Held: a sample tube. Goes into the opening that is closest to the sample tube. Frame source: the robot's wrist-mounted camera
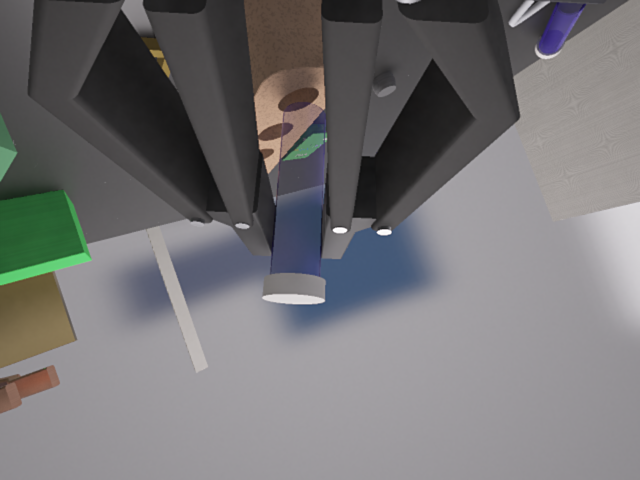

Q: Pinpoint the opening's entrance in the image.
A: [298, 100]
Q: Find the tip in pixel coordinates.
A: [304, 115]
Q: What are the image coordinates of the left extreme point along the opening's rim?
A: [278, 108]
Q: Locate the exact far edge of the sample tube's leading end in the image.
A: [307, 127]
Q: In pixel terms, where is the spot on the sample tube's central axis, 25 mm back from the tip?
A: [302, 156]
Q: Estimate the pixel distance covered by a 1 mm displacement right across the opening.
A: 1.9
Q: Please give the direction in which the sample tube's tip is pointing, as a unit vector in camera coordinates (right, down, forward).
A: [0.04, -0.95, 0.32]
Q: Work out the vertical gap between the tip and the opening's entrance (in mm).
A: 10
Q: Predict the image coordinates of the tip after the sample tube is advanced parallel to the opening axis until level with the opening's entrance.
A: [298, 98]
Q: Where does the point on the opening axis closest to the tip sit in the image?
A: [304, 116]
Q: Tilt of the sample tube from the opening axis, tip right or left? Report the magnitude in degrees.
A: 20° right
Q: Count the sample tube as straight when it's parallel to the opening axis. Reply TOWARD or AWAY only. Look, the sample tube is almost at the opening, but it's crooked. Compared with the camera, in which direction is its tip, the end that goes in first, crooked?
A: AWAY
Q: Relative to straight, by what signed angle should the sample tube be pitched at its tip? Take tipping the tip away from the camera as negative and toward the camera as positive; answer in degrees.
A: +20°
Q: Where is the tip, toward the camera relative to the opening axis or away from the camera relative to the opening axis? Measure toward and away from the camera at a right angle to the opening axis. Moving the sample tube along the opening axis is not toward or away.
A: Toward
